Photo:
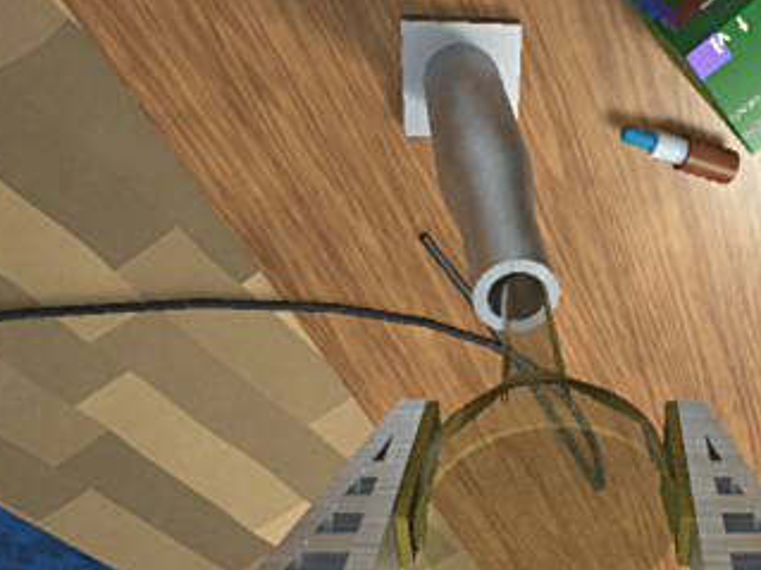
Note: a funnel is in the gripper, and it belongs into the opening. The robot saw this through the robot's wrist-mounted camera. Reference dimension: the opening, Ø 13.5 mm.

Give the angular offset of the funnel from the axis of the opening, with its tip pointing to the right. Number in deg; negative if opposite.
4

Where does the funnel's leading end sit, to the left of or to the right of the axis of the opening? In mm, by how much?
right, 2.0 mm

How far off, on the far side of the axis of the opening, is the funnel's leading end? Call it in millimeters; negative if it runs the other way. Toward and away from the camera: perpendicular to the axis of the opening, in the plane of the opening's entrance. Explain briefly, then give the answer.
Tip at [525, 293], opening at [516, 296]
Gap along the axis ≈ 10.6 mm
Pushed straight in, it lands at [518, 267]
Its miss has a component of 28.5 px nearer to the camera
Scale that way ≈ 3.73 px/mm
Offset = 28.5 / 3.73 = 7.6 mm
Answer: -7.6

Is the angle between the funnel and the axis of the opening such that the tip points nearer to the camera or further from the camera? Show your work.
If it were straight, the funnel would be seen about 35° from end-on
It's seen about 28° from end-on
Its rear end leans 35 - 28 = 7° nearer to the camera, so its tip points further from the camera
Answer: further
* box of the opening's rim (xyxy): [487, 271, 545, 321]
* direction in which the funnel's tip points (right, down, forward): [-0.12, -0.51, 0.85]
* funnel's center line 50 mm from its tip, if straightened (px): [570, 462]
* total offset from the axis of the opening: 7.9 mm
